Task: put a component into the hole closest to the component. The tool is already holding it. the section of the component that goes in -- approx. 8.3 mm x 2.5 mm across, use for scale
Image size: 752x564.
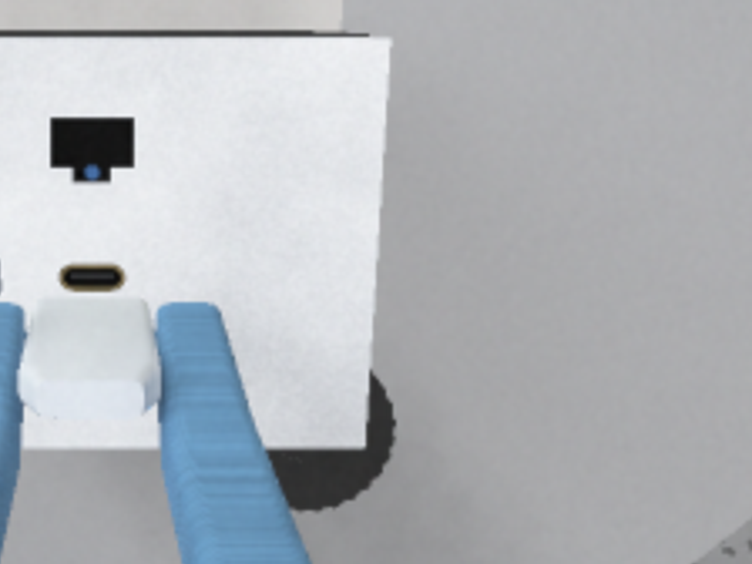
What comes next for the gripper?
It's lined up and straight, so push it straight in.

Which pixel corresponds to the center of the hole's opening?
[92, 277]

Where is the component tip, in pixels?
[91, 305]

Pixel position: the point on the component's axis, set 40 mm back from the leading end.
[89, 389]

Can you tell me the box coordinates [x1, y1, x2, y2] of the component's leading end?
[61, 296, 122, 314]

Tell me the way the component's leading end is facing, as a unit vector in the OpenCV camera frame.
[0.01, -0.28, 0.96]

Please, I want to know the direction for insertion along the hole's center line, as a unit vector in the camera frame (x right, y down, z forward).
[0.00, -0.28, 0.96]

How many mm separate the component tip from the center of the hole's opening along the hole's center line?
Unclear when looking along the axis: roughly 16 to 36 mm. A look from the side would help.

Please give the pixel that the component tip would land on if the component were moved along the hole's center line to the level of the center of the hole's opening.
[92, 277]

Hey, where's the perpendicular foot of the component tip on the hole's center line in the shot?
[91, 305]
